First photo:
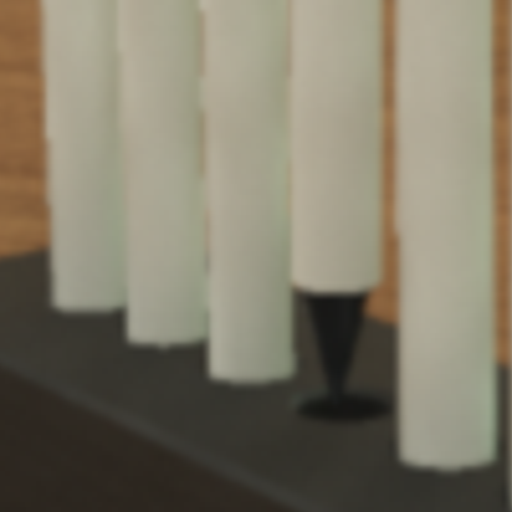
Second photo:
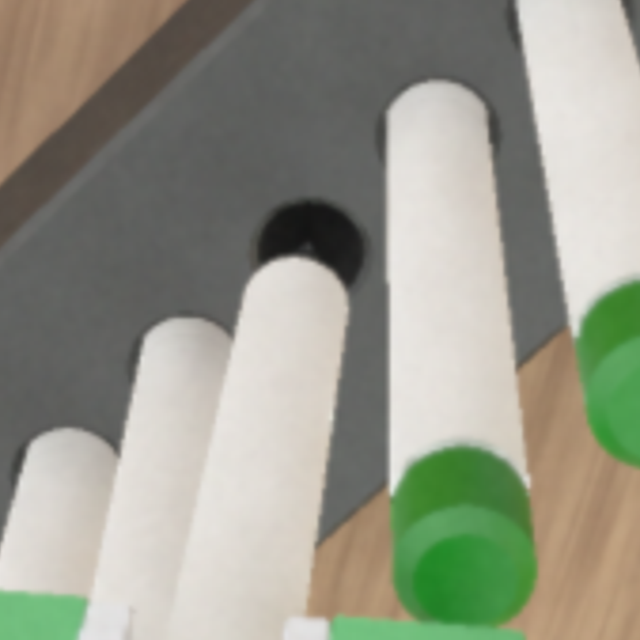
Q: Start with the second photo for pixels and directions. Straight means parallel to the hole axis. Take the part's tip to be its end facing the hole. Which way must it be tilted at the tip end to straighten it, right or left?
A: left
